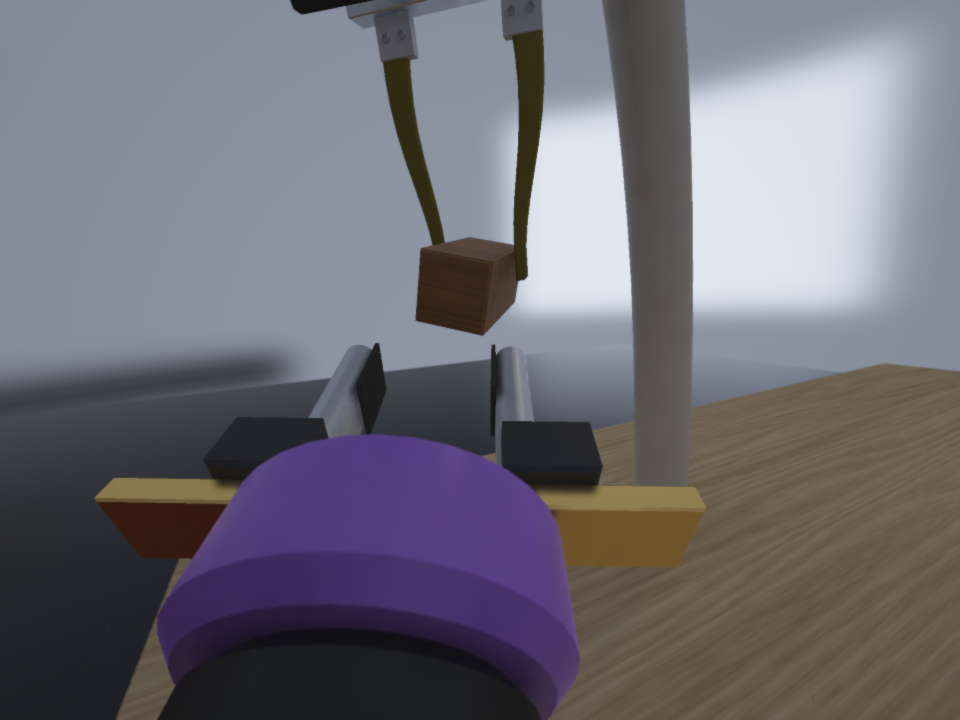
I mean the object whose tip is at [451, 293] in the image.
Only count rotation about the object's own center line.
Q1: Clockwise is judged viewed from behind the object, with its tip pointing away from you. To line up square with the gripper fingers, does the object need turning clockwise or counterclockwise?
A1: Clockwise
